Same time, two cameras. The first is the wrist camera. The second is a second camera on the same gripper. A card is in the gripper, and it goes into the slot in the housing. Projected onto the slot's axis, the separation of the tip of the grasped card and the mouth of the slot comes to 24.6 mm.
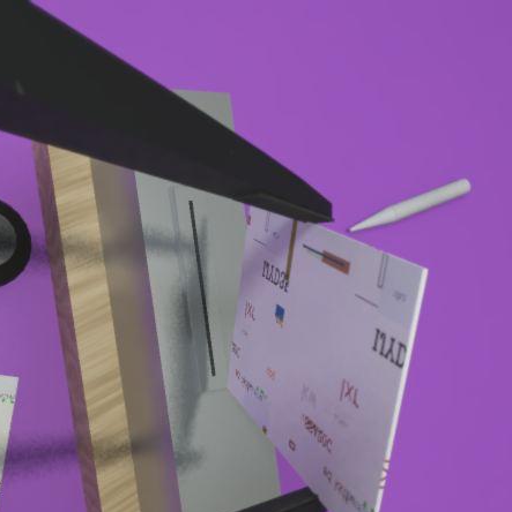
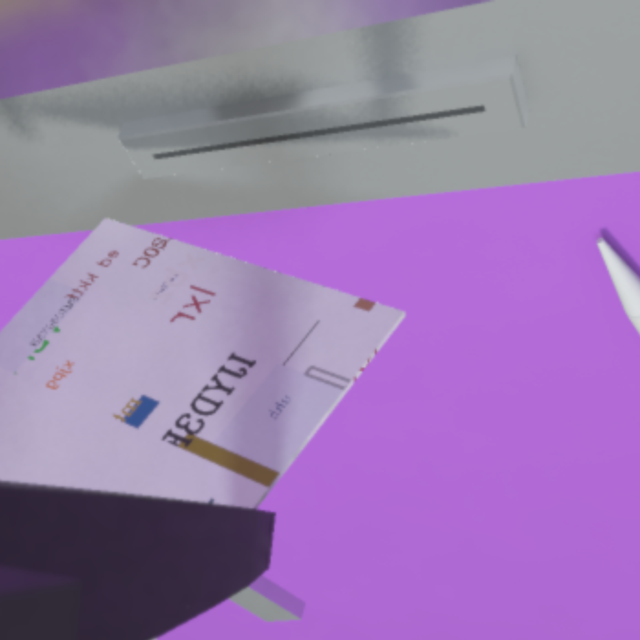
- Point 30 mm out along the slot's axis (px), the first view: (247, 281)
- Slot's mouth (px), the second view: (303, 134)
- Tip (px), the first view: (239, 296)
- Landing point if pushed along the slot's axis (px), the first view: (203, 301)
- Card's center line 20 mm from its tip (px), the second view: (163, 353)

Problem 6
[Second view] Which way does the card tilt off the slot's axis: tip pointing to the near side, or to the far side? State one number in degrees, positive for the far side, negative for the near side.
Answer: -1
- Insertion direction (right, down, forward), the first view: [-0.56, 0.00, 0.83]

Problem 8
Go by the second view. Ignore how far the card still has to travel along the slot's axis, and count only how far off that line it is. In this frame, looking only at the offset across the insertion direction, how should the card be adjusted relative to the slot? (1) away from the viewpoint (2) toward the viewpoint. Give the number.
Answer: 2

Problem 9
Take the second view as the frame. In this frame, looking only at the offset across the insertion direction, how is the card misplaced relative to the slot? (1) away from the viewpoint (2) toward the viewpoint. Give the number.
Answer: 1

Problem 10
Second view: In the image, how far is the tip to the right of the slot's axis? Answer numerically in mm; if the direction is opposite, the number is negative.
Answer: -3.3

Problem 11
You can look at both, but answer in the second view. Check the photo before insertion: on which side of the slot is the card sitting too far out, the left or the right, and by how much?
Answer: The left, 3.3 mm

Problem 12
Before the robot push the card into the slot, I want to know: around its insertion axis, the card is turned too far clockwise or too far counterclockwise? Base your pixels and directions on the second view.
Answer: Too far clockwise

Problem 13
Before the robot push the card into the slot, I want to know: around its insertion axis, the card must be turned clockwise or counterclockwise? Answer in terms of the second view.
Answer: Counterclockwise

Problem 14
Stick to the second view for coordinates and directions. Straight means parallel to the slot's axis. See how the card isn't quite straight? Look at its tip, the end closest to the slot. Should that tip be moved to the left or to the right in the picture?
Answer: Left
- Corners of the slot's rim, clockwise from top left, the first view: (189, 204), (192, 204), (215, 372), (211, 373)
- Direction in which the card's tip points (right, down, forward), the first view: [-0.42, -0.31, 0.85]
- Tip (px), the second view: (242, 261)
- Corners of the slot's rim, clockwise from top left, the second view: (157, 153), (476, 106), (477, 112), (160, 158)
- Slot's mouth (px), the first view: (202, 289)
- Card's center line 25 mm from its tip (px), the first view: (271, 321)
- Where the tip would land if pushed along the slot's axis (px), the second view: (280, 137)
